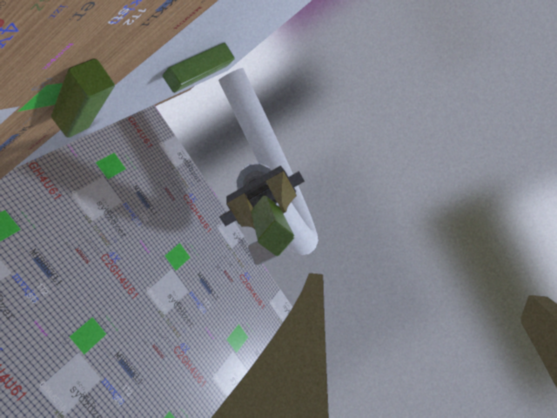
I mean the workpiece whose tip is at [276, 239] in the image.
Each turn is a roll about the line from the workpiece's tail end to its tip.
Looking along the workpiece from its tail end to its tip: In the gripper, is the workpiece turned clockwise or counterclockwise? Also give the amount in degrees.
21 degrees clockwise
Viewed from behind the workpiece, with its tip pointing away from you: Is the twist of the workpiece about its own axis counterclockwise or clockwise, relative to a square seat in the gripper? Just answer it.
clockwise
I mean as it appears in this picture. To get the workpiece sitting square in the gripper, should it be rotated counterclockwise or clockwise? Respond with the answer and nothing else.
clockwise
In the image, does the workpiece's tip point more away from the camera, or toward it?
toward
